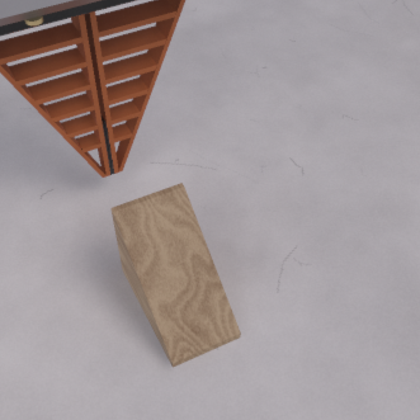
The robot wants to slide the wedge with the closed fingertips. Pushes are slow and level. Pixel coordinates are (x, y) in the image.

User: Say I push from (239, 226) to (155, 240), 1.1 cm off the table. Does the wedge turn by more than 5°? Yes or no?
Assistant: Yes
